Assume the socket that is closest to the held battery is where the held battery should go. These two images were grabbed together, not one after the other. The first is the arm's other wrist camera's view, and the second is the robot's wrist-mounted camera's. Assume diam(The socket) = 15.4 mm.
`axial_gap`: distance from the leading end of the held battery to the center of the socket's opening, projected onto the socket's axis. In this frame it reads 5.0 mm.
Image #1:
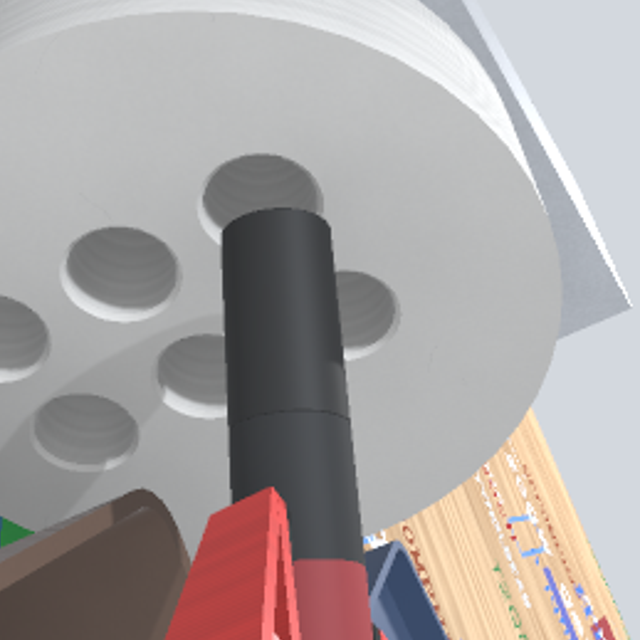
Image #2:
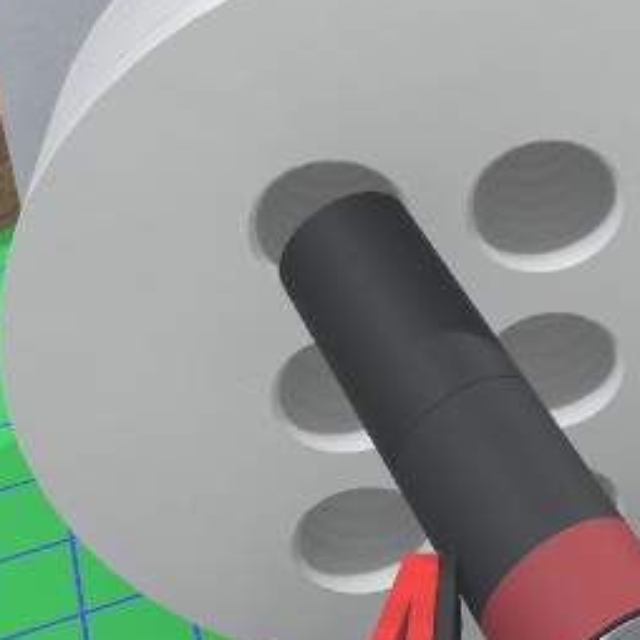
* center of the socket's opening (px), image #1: (260, 206)
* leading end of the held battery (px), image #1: (275, 232)
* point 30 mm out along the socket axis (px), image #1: (260, 367)
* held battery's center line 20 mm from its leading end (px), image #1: (286, 382)
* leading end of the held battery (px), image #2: (344, 245)
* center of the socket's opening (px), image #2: (330, 228)
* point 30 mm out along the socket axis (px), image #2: (330, 440)
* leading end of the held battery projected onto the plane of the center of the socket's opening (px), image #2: (343, 215)
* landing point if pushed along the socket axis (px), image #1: (275, 209)
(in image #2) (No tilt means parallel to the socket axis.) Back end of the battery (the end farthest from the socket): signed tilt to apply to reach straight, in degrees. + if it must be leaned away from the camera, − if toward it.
-9°
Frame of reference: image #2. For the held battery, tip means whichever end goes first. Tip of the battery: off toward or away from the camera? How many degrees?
Toward, 9°
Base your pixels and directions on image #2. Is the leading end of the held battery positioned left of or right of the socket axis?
right
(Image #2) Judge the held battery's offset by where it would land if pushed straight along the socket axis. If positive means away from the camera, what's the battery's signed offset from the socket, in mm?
-2 mm
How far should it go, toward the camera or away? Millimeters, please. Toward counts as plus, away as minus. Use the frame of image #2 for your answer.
-2 mm
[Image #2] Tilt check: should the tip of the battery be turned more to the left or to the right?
right
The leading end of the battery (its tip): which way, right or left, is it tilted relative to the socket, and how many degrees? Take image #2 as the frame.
Left, 24°
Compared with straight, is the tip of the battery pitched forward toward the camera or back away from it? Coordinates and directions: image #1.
The tip is pitched forward toward the camera.
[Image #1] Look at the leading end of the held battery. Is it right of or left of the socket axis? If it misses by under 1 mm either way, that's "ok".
right
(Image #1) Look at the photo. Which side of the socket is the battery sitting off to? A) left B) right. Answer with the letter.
B
